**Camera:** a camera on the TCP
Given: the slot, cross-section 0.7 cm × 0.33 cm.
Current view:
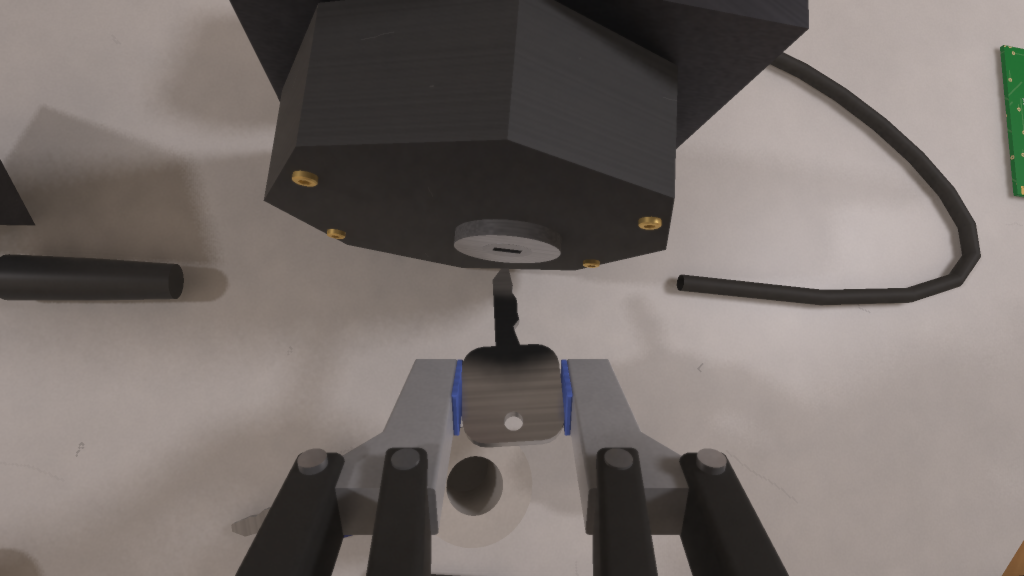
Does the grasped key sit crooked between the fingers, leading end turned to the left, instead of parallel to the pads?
Yes
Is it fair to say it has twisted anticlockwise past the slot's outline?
Yes
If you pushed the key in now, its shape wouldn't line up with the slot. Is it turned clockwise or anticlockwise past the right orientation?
It's turned anticlockwise past it.
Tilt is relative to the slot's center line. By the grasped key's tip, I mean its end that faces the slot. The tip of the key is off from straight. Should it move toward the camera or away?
toward
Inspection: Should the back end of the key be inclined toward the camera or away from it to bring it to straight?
The back end should be inclined 19° away from the camera.
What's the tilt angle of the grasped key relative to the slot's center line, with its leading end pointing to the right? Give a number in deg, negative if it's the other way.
-7
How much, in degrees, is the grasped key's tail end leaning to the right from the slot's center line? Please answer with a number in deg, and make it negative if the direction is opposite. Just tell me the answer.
7
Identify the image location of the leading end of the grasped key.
[505, 271]
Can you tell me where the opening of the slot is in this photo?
[507, 250]
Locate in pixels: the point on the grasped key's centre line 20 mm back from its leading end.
[509, 346]
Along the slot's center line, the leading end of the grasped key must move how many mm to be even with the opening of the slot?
5 mm
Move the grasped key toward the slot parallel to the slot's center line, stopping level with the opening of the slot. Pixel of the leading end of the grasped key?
[506, 251]
